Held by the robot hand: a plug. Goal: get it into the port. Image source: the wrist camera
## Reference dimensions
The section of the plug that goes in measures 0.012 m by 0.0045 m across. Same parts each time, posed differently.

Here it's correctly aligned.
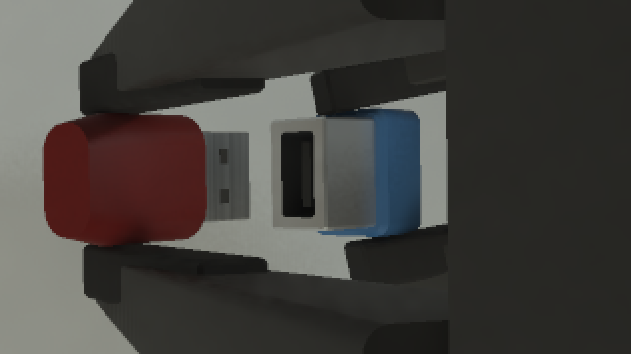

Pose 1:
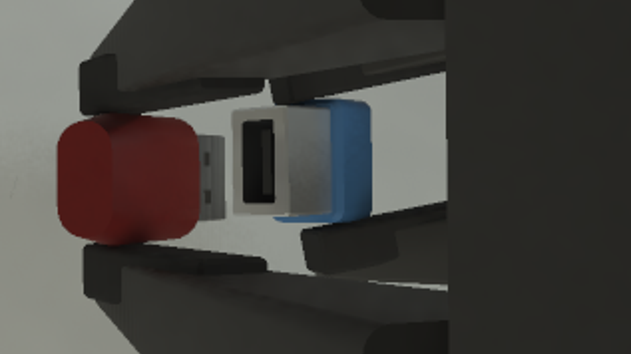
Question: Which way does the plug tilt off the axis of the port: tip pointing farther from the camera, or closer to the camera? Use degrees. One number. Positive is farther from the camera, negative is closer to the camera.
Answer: 7.0
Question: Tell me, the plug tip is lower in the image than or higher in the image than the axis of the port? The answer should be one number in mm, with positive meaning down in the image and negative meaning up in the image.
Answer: 2
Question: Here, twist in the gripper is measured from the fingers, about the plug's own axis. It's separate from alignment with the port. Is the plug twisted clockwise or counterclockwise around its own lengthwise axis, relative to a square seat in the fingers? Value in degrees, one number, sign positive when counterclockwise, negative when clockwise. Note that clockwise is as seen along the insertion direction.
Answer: 0.0
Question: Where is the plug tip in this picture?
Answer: (210, 178)
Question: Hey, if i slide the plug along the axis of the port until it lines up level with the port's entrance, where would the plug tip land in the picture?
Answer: (253, 177)
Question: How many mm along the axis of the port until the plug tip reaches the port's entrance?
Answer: 11 mm

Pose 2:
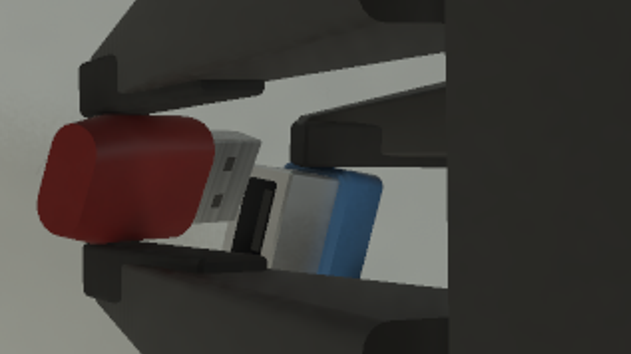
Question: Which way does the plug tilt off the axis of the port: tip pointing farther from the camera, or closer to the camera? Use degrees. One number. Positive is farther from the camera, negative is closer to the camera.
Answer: -0.3
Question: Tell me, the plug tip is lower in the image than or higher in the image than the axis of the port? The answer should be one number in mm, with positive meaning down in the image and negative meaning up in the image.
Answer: -6
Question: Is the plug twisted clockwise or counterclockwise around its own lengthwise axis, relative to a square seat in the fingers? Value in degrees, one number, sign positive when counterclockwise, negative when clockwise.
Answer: -22.1
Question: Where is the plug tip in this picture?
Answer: (235, 176)
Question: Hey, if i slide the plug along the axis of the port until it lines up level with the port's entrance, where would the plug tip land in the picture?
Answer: (295, 184)
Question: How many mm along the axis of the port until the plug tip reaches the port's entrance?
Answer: 15 mm

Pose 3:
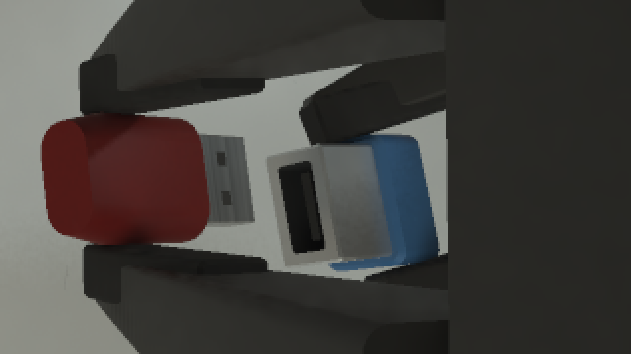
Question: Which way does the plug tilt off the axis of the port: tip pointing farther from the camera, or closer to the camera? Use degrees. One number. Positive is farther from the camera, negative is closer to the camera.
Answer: 0.1
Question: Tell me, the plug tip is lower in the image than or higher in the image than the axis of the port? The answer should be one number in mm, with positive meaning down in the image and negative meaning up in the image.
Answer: -4
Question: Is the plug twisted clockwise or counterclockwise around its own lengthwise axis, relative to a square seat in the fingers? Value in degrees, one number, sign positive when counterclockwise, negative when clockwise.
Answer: 9.1
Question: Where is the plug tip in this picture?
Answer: (235, 182)
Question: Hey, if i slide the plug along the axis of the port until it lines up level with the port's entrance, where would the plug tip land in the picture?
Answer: (276, 180)
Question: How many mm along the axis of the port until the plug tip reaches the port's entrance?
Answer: 10 mm

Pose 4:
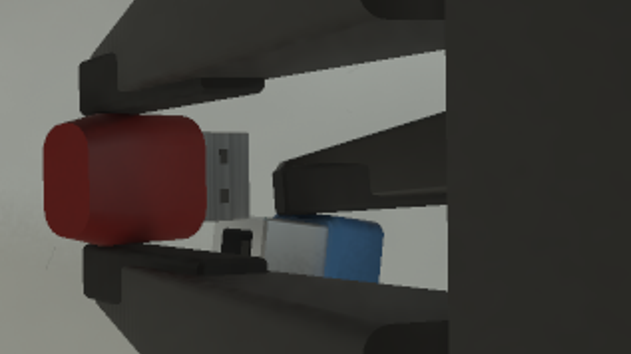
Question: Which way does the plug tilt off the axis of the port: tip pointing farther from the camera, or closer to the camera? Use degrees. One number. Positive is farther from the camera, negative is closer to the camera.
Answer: 5.8
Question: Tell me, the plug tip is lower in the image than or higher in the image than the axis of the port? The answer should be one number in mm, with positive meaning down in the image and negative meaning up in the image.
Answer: -14
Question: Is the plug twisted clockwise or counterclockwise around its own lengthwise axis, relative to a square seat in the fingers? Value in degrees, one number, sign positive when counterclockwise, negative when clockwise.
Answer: 0.0
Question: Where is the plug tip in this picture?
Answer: (235, 176)
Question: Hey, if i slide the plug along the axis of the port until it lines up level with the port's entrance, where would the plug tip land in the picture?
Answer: (241, 177)
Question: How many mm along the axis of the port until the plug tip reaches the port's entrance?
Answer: 1 mm

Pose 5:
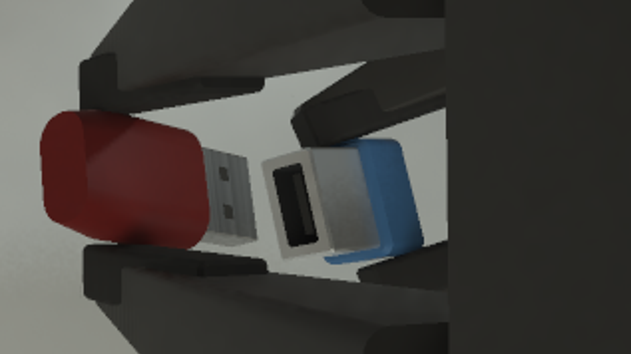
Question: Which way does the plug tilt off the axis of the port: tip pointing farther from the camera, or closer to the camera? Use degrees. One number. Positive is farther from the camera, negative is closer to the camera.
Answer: -1.0
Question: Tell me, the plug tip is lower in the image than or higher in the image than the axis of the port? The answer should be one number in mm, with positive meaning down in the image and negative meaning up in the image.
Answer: -1
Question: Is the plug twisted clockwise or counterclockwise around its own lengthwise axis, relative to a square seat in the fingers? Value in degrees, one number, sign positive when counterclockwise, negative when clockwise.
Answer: 14.2
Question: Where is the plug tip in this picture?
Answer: (239, 202)
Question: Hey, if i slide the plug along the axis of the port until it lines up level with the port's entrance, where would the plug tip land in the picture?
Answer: (328, 197)
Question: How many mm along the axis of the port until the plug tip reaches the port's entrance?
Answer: 21 mm

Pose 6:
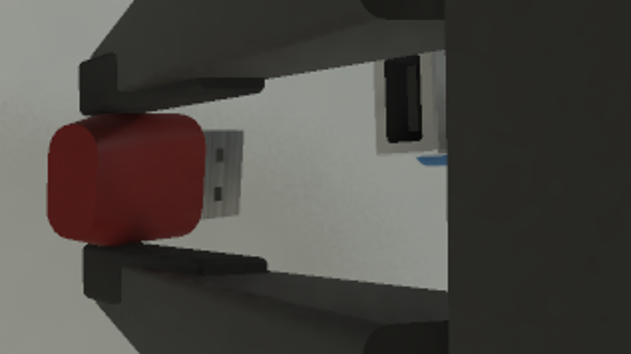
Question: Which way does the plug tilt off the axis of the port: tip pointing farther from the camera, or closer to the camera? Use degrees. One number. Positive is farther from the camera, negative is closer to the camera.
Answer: 5.9
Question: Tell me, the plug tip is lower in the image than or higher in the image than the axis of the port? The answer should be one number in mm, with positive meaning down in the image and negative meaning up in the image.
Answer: 11
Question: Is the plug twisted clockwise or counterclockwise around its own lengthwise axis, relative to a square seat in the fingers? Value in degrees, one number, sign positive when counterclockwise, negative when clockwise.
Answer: -5.6
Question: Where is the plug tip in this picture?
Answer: (228, 172)
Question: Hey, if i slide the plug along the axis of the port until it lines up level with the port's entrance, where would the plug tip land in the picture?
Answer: (340, 169)
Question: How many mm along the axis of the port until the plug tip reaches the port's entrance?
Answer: 26 mm
